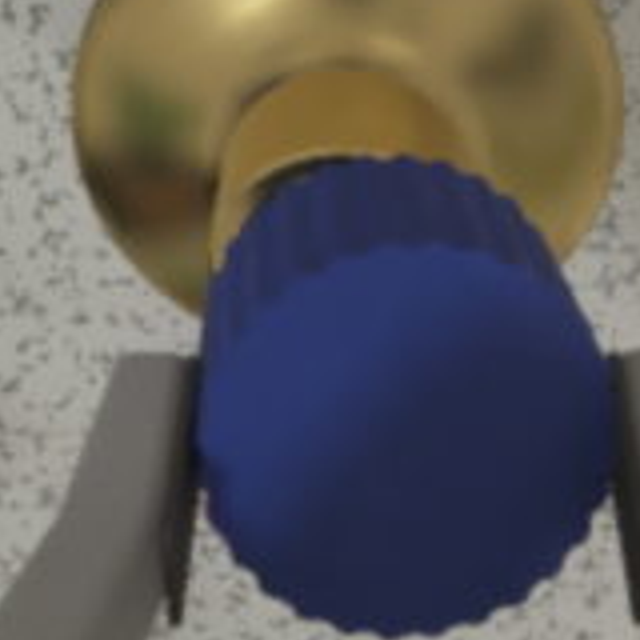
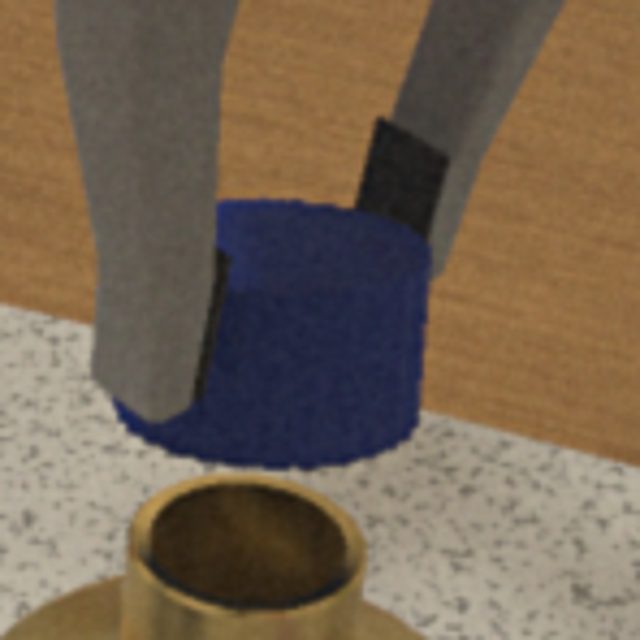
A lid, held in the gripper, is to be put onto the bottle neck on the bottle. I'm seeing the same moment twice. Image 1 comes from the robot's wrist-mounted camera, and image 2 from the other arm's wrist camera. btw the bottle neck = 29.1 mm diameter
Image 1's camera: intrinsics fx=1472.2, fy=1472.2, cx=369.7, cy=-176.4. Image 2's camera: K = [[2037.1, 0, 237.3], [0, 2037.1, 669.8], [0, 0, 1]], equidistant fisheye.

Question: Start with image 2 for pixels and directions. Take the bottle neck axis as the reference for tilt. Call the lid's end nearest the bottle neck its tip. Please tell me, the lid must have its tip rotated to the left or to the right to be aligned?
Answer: To the left.

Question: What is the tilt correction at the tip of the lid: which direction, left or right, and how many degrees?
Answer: Left, 3°

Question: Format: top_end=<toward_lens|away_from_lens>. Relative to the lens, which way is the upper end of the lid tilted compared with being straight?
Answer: top_end=away_from_lens

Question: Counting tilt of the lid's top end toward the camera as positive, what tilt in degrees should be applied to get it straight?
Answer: 10°

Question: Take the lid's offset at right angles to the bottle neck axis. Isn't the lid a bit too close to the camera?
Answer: No
